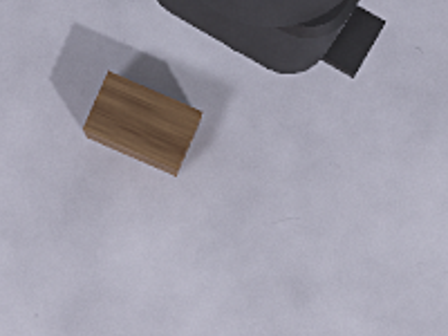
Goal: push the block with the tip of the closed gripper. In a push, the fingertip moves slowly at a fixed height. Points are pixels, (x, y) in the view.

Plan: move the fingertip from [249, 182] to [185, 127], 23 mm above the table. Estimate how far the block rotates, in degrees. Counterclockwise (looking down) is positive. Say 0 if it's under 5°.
7
